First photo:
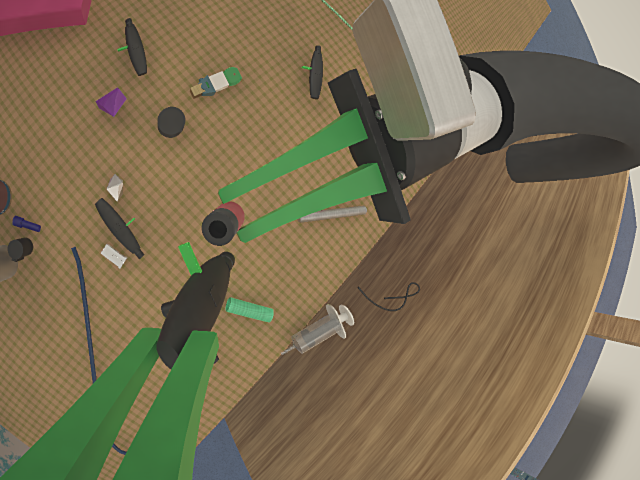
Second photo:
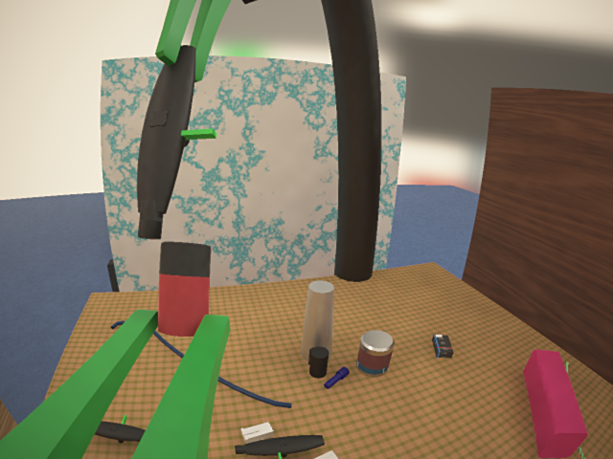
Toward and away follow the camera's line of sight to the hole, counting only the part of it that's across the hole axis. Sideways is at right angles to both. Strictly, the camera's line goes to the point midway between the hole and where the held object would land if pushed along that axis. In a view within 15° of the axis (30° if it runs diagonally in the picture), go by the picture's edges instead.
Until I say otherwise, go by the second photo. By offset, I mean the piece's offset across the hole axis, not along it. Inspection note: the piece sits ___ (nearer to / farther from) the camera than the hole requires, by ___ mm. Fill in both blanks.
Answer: Farther from, 7 mm

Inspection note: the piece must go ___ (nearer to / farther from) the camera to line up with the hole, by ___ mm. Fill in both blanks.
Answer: Nearer to, 7 mm

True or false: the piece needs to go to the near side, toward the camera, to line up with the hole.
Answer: True

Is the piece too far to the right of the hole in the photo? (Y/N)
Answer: N

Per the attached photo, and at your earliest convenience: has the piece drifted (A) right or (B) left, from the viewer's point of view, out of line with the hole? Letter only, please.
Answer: B
